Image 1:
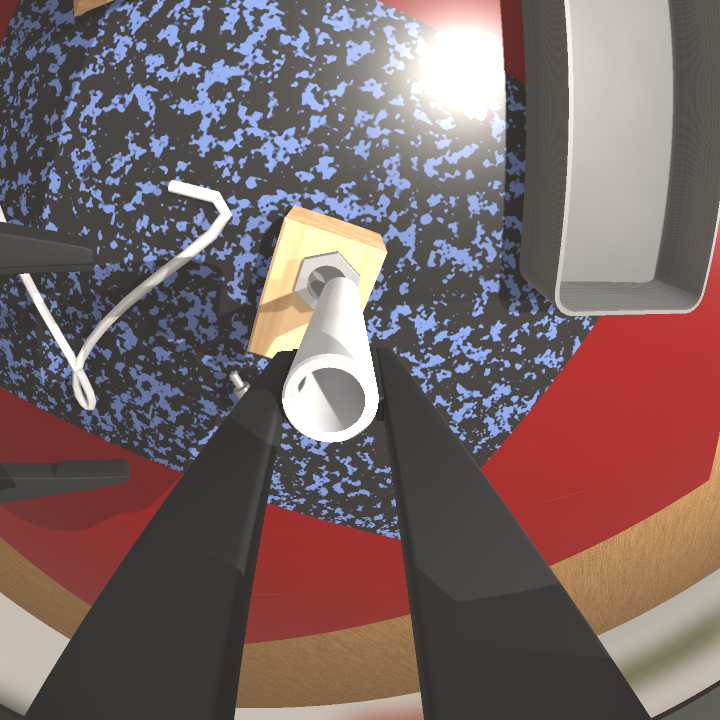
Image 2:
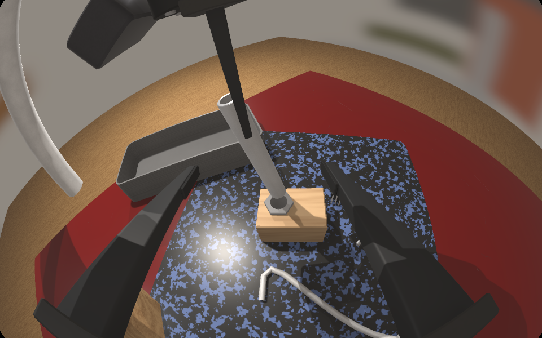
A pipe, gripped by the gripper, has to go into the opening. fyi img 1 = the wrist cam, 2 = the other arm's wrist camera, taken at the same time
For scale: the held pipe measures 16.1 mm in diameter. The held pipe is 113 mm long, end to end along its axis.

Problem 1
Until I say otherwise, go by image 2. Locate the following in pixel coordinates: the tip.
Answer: (278, 191)
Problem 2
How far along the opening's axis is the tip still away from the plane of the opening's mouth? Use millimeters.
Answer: 8.8 mm
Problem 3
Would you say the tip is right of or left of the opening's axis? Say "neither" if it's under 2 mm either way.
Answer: neither
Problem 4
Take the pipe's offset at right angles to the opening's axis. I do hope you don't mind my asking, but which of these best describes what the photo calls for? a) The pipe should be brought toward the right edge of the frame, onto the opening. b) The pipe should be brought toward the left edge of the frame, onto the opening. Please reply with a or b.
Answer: b
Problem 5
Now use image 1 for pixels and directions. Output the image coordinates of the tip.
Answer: (340, 295)
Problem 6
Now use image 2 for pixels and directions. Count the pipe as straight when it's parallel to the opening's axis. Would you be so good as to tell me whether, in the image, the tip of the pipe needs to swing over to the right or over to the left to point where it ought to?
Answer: It needs to swing 12° over to the left.
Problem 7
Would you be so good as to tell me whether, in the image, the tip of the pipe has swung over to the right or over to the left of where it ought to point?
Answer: It has swung 12° over to the right.
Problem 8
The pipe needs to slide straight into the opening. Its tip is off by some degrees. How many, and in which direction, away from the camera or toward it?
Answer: 3 degrees, away from the camera.
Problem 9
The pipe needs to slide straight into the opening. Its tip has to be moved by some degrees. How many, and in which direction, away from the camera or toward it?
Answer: 3 degrees, toward the camera.
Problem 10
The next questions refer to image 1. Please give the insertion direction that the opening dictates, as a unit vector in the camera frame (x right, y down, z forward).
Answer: [-0.04, -0.50, 0.86]
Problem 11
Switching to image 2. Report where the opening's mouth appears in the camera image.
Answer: (278, 201)
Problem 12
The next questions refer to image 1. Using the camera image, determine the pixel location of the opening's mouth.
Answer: (326, 284)
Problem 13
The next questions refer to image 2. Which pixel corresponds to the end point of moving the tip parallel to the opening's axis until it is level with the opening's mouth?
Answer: (278, 196)
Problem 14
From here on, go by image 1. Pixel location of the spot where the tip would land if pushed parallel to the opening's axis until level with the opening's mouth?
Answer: (340, 288)
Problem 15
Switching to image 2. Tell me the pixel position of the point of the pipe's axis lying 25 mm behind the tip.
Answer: (270, 178)
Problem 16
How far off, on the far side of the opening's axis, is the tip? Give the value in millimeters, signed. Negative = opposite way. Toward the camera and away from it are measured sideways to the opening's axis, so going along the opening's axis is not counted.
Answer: +6.4
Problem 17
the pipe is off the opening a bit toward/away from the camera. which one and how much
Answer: away, 6.4 mm
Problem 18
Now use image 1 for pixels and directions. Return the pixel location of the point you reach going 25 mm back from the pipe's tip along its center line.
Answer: (339, 305)
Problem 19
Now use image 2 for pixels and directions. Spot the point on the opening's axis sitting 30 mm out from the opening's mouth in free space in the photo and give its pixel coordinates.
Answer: (276, 184)
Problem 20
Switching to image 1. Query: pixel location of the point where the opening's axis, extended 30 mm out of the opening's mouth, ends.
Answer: (324, 310)
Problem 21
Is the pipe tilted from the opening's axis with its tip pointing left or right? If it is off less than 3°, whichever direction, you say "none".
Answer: none
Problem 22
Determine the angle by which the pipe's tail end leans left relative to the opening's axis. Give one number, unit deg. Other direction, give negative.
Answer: +1
